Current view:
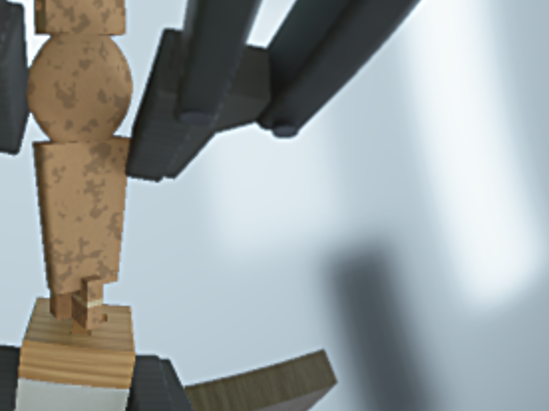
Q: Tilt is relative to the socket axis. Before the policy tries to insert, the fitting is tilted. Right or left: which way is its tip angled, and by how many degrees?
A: Right, 6.1 degrees
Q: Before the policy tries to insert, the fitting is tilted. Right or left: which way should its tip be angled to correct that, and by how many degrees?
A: Left, 6.1 degrees
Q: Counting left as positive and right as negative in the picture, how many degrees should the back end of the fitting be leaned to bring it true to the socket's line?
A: -6.1°
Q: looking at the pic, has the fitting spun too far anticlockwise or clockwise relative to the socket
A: anticlockwise
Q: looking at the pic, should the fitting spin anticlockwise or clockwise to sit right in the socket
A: clockwise
